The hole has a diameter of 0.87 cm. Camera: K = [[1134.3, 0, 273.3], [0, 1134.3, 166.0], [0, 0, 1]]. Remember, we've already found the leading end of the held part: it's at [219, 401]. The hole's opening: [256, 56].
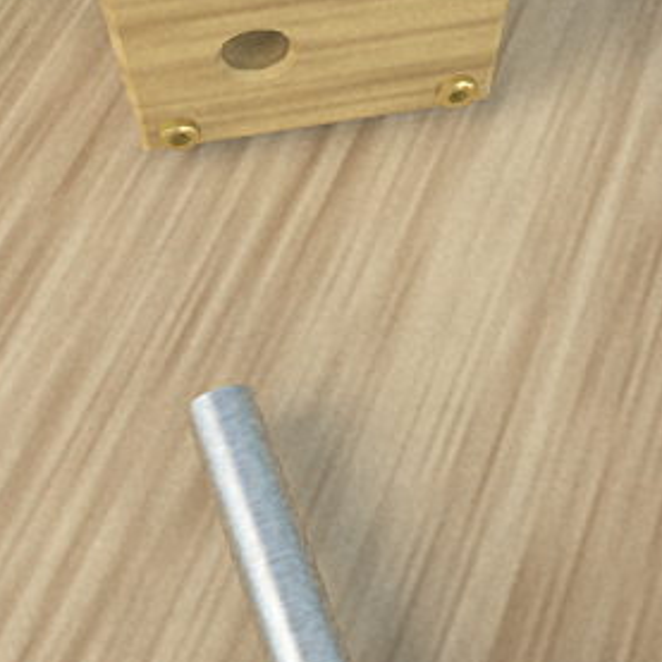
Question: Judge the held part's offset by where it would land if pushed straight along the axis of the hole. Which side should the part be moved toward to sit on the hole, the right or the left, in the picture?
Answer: right
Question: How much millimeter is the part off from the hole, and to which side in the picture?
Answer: 10.6 mm to the left
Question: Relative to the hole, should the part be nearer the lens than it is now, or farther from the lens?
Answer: Nearer
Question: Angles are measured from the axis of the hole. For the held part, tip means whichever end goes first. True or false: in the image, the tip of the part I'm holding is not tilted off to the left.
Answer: False
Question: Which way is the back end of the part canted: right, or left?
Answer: It's canted right.
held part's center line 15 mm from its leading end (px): [262, 527]
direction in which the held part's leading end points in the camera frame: [-0.33, -0.80, 0.50]
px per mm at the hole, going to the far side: 4.8
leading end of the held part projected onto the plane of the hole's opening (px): [182, 123]
